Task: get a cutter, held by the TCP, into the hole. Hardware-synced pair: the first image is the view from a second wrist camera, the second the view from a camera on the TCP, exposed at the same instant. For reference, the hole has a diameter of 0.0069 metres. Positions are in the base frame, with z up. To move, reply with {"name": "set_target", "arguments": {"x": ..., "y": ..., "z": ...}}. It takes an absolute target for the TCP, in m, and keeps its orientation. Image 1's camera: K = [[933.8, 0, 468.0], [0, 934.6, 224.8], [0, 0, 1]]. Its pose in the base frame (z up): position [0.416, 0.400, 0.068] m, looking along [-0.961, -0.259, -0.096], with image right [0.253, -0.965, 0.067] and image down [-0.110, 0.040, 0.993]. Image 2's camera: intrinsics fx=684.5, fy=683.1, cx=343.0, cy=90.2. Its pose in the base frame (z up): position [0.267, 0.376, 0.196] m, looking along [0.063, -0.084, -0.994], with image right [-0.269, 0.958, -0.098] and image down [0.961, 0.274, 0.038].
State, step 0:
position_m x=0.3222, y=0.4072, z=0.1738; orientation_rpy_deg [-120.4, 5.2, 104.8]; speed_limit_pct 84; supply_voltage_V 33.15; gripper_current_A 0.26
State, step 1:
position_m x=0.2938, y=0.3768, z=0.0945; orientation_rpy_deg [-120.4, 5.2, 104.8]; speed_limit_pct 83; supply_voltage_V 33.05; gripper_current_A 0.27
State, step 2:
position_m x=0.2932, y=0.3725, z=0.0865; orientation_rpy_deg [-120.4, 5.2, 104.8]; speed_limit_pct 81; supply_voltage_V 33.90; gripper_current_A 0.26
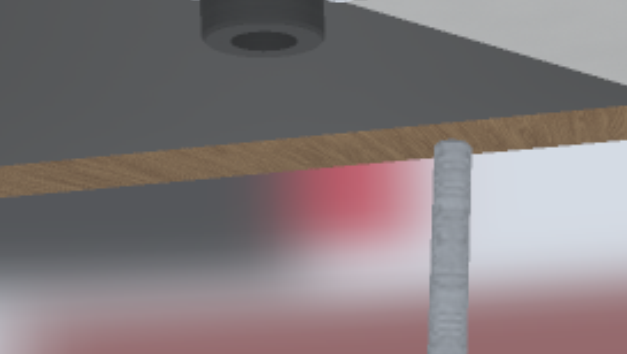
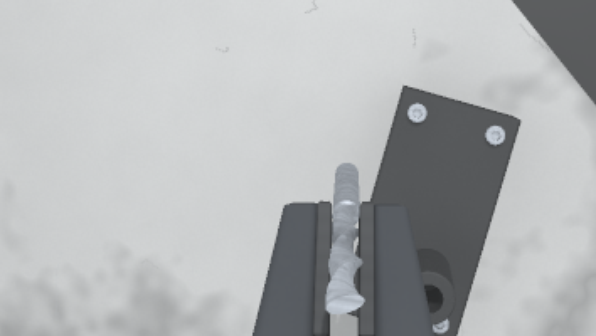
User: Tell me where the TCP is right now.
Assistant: x=0.2932, y=0.3725, z=0.0865
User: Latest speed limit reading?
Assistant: 81%
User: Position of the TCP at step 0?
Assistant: x=0.3222, y=0.4072, z=0.1738
